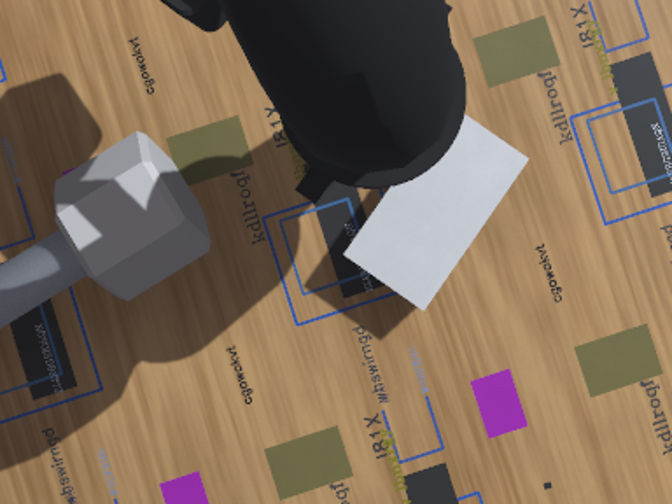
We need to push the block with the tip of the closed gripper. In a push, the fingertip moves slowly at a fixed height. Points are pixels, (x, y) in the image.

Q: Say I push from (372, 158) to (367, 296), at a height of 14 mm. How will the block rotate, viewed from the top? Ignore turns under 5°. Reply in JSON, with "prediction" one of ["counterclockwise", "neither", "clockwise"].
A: {"prediction": "counterclockwise"}

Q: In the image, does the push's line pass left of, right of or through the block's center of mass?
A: Left of it

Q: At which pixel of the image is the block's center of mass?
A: (435, 205)

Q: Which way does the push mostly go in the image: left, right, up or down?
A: down
